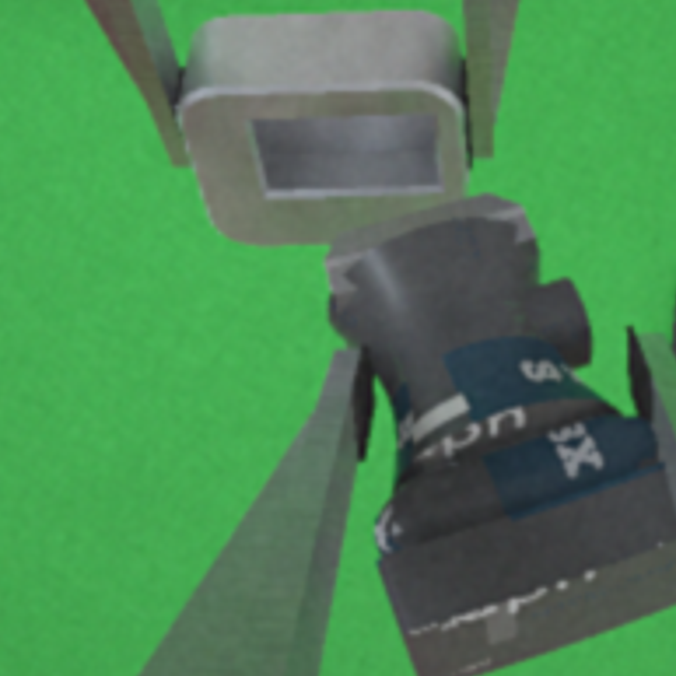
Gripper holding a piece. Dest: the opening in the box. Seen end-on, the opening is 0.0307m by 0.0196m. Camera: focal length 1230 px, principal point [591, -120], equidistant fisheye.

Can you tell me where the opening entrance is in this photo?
[346, 158]
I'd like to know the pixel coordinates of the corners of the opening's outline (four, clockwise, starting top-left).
[249, 123], [431, 117], [439, 189], [268, 194]
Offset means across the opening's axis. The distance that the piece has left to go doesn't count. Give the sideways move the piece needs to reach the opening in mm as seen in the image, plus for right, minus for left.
-11.8 mm
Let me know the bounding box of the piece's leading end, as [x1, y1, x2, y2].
[338, 191, 490, 290]
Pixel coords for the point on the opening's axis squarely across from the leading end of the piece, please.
[342, 269]
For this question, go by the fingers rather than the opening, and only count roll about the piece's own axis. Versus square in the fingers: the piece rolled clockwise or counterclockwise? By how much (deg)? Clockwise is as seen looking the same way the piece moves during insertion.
0.3 deg counterclockwise
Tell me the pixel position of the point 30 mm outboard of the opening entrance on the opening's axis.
[341, 304]
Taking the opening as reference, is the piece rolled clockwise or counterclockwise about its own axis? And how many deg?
0.0 deg
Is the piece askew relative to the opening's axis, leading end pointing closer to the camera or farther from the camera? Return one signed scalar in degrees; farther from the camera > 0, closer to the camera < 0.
4.0
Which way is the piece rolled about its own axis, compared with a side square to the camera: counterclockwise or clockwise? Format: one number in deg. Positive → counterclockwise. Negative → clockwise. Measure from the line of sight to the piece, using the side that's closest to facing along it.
-8.3
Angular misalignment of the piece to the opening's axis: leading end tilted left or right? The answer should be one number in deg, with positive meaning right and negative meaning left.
-16.5
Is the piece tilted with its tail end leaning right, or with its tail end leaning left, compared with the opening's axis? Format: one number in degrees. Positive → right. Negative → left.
16.5
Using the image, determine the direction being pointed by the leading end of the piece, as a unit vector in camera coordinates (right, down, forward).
[-0.39, -0.55, 0.74]
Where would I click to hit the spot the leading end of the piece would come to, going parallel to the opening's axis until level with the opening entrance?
[416, 130]
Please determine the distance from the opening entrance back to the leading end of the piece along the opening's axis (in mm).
23.2
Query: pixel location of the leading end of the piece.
[417, 242]
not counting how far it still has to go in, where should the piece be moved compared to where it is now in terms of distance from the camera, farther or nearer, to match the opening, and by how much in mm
farther, 8.1 mm
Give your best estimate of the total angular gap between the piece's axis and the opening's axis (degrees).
17.0
